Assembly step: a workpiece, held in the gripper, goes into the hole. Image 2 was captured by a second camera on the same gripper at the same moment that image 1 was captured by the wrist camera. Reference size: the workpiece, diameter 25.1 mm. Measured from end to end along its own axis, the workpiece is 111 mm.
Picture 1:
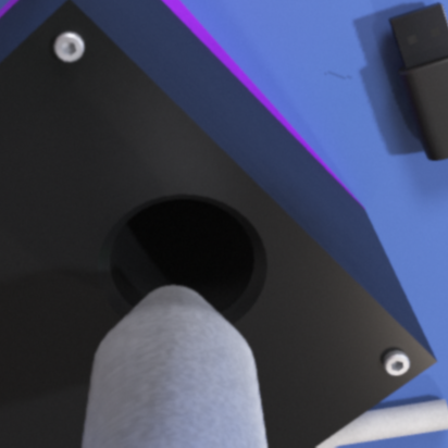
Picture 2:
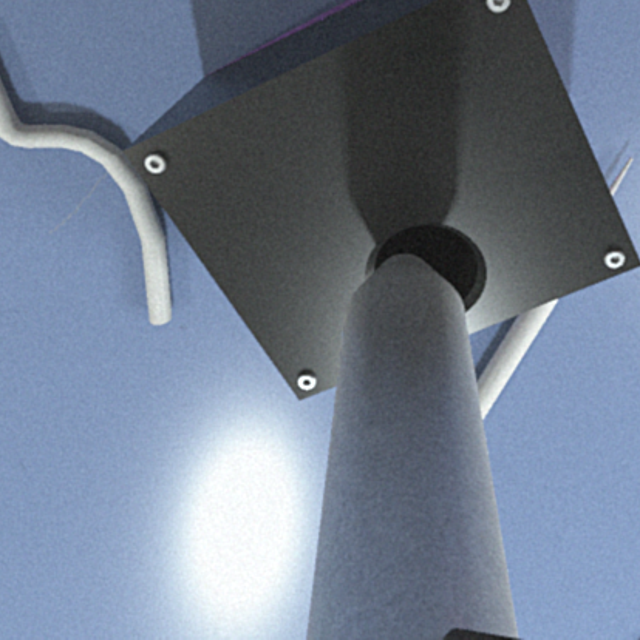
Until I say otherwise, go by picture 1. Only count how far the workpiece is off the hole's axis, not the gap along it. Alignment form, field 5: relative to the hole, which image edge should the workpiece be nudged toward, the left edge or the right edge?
Right edge

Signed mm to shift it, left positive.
-2.0 mm

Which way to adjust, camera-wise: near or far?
Near.

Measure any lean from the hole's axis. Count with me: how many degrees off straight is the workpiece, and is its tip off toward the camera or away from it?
1.6 degrees, away from the camera.
